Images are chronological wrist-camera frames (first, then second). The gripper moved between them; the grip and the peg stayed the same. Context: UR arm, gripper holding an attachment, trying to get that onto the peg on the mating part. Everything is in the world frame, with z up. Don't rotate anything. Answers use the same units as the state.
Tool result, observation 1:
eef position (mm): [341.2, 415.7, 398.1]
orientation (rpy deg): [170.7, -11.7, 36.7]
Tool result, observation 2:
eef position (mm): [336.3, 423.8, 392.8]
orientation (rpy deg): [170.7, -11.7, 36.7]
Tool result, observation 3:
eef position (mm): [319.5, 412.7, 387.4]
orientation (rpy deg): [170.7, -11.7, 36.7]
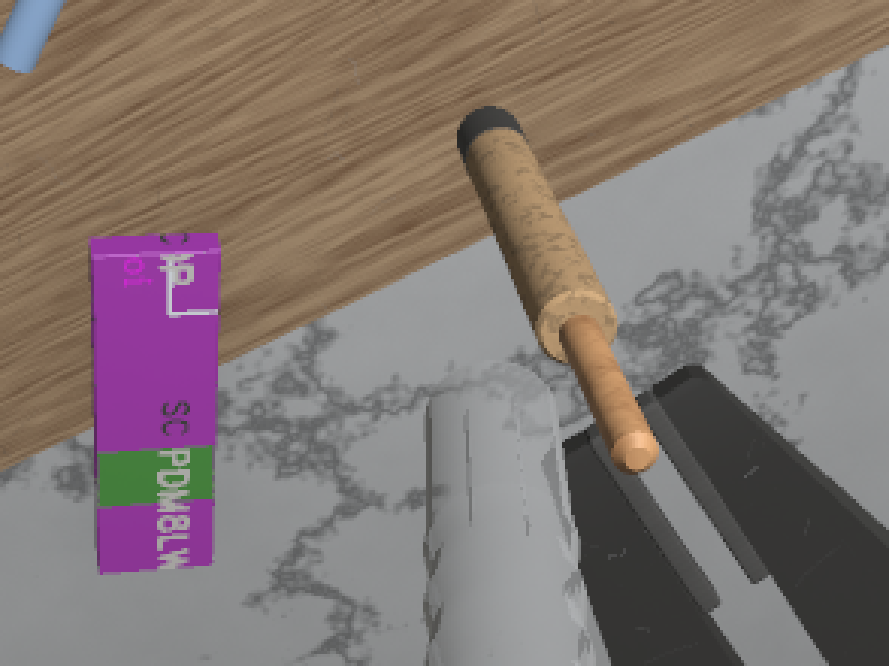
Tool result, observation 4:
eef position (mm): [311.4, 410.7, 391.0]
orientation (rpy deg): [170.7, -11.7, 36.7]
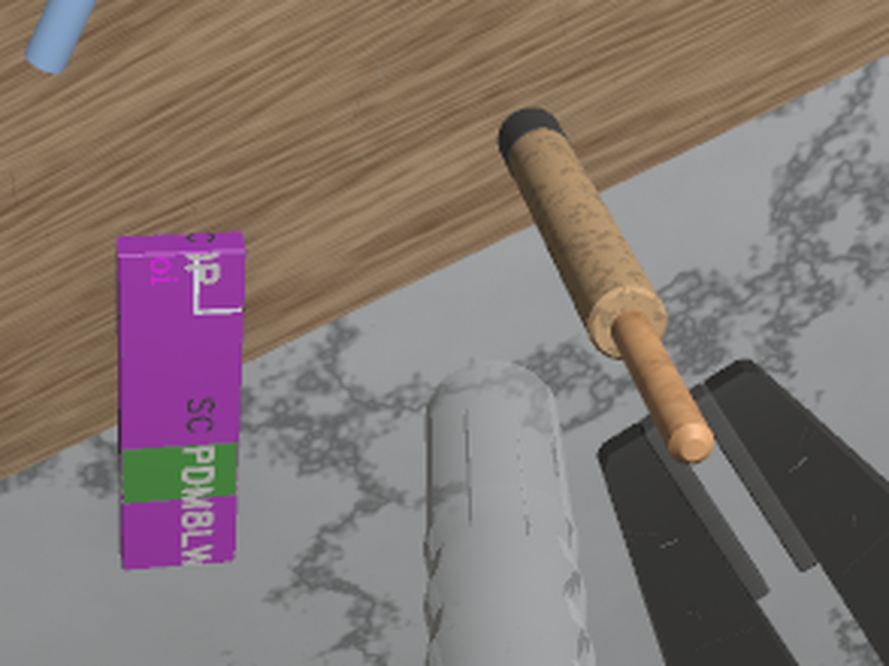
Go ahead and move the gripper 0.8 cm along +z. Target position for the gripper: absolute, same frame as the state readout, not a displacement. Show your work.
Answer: Now at [311.4, 410.7, 391.0]
Move by [0.0, 0.0, 8.0]
x: 311.4 + 0.0 = 311.4
y: 410.7 + 0.0 = 410.7
z: 391.0 + 8.0 = 399.0
Final answer: [311.4, 410.7, 399.0]
